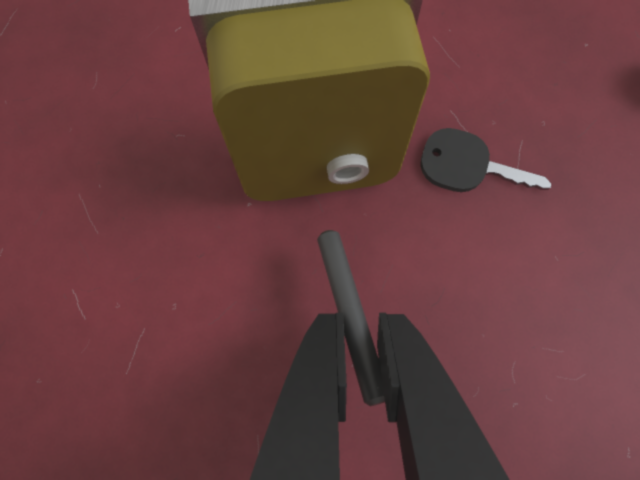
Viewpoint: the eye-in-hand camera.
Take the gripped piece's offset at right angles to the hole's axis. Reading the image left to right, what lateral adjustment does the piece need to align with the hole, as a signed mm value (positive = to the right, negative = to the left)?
+11.5 mm

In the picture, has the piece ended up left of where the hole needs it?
Yes

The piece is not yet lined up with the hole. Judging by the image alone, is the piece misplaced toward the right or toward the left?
Toward the left

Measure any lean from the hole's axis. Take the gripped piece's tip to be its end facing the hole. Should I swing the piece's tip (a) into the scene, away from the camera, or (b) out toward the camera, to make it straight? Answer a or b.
b

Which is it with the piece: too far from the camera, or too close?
Too far from the camera, 1.3 mm.

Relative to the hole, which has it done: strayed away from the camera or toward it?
away

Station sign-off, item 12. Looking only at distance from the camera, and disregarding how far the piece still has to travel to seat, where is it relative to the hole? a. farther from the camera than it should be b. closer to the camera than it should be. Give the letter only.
a

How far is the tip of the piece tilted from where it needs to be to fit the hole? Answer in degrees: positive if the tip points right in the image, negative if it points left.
-6°

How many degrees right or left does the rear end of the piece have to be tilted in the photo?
6° left.
